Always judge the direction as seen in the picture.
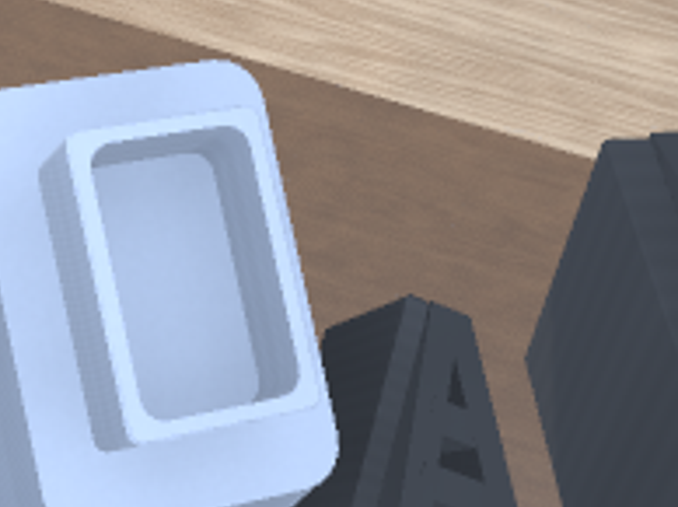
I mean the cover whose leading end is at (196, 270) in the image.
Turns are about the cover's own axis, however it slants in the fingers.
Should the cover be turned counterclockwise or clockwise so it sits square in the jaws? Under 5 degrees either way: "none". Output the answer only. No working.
Clockwise
